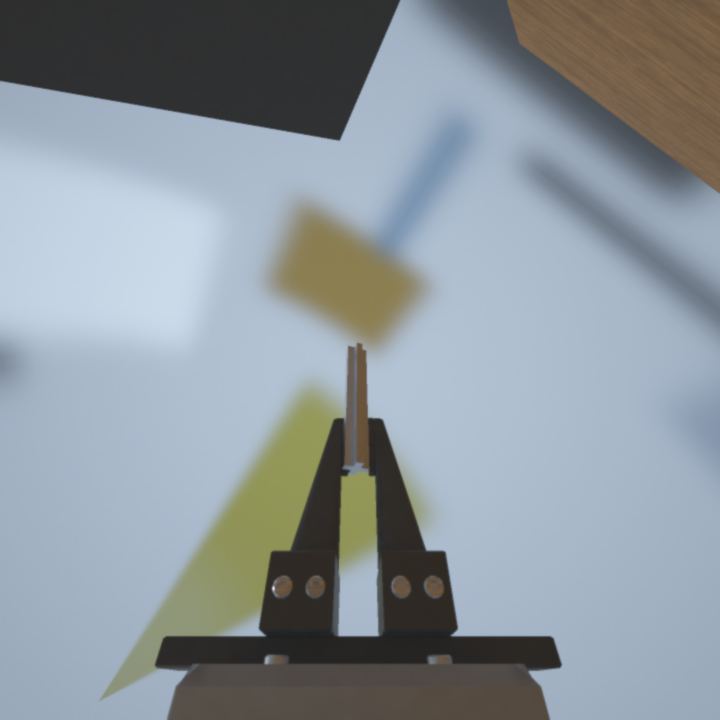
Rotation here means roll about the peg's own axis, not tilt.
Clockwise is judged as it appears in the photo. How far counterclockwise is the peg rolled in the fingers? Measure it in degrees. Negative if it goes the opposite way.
-20
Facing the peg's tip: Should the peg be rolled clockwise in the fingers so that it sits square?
yes
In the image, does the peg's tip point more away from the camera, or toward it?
away
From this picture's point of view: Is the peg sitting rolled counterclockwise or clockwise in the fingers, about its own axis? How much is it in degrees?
clockwise, 20 deg
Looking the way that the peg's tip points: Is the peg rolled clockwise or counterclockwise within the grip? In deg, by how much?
clockwise, 20 deg
